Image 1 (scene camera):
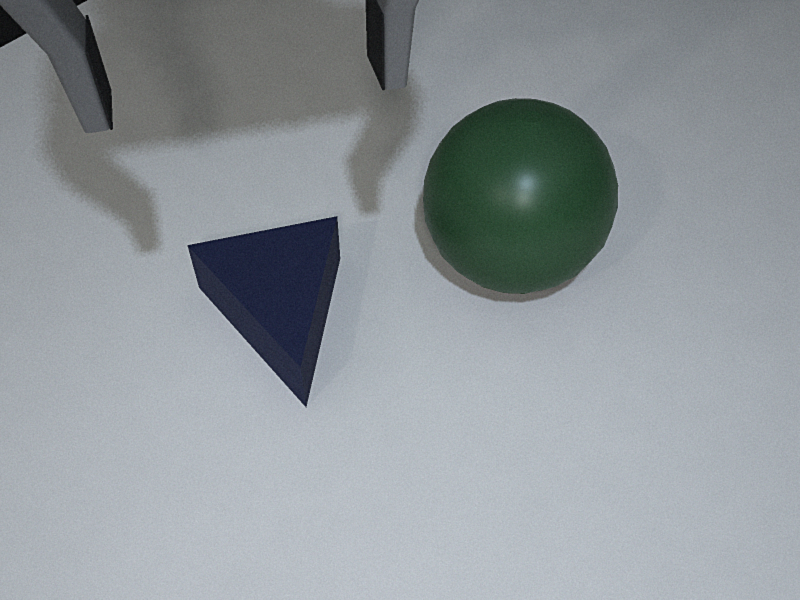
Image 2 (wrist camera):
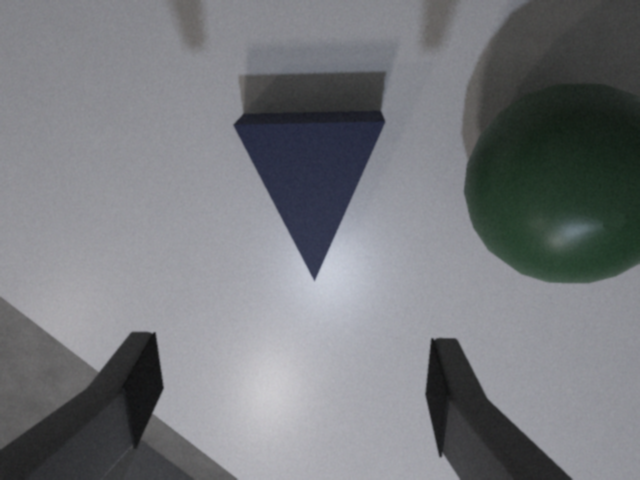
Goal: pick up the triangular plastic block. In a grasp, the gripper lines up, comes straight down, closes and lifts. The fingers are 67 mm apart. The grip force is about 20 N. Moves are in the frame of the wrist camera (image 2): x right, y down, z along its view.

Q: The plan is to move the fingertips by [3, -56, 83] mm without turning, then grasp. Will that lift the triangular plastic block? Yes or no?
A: Yes
